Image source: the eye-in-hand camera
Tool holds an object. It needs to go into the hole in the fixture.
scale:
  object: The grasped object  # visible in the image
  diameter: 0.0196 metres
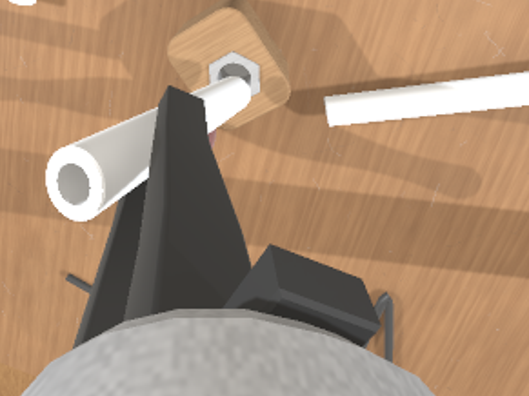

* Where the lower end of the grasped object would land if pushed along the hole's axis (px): (236, 81)
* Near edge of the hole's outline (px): (237, 63)
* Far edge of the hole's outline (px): (230, 93)
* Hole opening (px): (234, 78)
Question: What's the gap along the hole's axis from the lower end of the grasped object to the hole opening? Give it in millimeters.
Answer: Hard to tell from this far: probably 1 to 27 mm. A closer look would settle it.
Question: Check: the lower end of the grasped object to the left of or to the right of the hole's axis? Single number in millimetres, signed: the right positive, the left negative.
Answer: 1.6
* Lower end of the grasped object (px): (233, 93)
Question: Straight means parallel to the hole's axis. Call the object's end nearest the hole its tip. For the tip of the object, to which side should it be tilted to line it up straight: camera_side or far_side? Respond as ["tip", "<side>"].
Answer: ["tip", "camera_side"]
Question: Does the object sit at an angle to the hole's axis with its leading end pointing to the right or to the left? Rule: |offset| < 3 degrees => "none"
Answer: Right
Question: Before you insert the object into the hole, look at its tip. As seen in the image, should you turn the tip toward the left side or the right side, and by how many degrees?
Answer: The left side, 15 degrees
